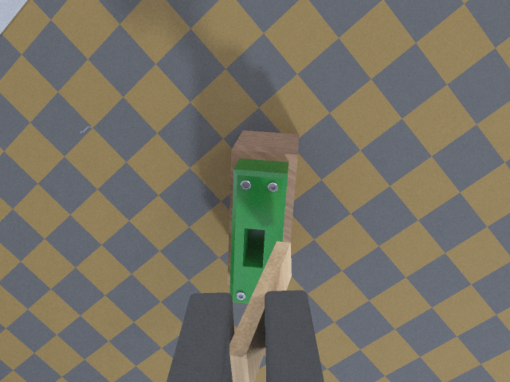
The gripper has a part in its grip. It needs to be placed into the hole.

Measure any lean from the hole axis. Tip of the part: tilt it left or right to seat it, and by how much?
Left by 9°

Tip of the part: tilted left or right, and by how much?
Right by 9°

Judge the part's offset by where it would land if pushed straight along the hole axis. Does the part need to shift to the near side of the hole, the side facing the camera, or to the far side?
far

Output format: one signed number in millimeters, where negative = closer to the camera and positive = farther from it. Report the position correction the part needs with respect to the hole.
7

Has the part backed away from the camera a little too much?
No

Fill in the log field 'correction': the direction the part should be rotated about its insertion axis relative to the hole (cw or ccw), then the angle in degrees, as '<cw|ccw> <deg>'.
cw 5

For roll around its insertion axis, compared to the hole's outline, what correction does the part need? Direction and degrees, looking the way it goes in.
Clockwise 5°

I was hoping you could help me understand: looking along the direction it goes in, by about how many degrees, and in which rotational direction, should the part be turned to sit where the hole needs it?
5° clockwise

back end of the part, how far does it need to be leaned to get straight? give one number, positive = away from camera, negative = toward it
-5°

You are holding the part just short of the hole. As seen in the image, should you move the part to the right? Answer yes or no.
No

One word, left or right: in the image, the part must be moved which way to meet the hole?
left
